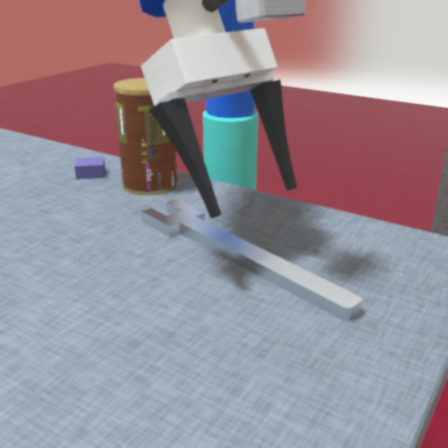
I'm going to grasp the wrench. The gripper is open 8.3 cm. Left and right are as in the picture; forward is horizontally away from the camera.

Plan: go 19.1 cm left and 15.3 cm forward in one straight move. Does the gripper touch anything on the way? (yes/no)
yes
